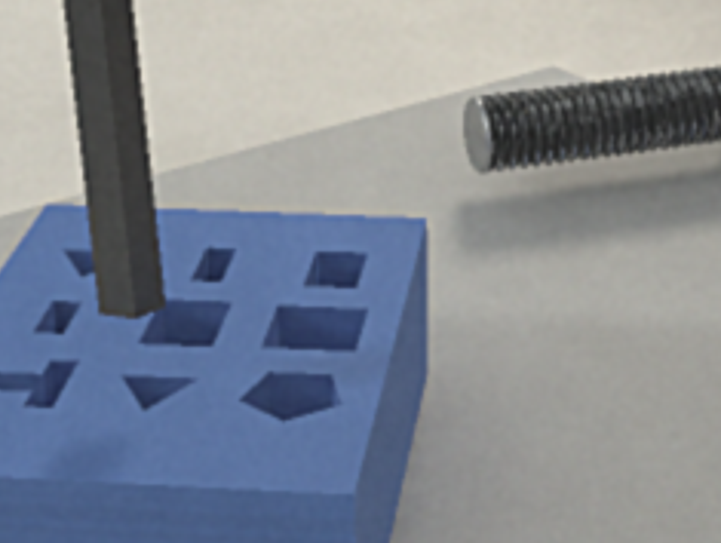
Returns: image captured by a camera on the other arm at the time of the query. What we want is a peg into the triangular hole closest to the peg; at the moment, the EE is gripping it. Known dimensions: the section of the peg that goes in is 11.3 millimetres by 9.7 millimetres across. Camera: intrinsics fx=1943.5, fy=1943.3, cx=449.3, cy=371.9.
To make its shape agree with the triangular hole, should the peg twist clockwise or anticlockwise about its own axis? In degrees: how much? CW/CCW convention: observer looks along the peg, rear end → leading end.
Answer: 18° clockwise
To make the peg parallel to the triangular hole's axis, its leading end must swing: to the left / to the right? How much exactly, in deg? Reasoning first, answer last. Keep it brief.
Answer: Leading end at x=133, y=313
30 mm back along its center line: x=113, y=133
If it were straight, that would be at x=118, y=145
The difference has a component of 4.2 px to the left
At about 6.28 px/mm, that's 4.2 / 6.28 = 0.7 mm
Its rear end leans asin(0.7 / 30) = 1° that way, so its leading end points to the right
Answer: 1° left
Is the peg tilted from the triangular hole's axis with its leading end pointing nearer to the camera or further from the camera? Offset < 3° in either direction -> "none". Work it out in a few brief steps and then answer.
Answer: If it were straight, the peg would be seen about 64° from end-on
It's seen about 81° from end-on
Its rear end leans 81 - 64 = 17° further from the camera, so its leading end points nearer to the camera
Answer: Nearer
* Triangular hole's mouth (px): x=154, y=388
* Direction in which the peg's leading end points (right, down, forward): [0.08, 0.98, 0.20]
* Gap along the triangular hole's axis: 13.6 mm
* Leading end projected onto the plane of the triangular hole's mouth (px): x=140, y=385
